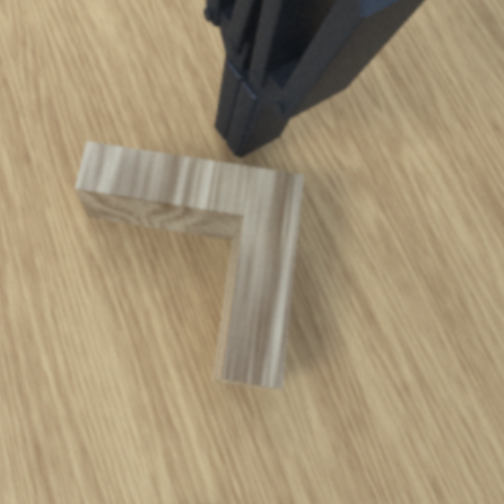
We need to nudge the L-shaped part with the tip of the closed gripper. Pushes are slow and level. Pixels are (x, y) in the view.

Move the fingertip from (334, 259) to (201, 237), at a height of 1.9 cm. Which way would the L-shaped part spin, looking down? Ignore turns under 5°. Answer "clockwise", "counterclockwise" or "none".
none
